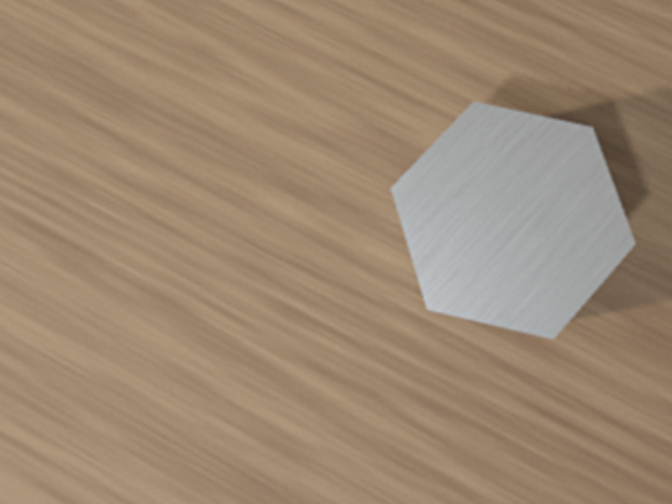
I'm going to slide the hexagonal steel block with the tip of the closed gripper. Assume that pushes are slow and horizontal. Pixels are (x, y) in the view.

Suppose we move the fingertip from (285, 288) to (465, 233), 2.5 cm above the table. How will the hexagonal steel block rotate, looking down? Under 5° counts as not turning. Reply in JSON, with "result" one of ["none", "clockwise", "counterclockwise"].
{"result": "none"}
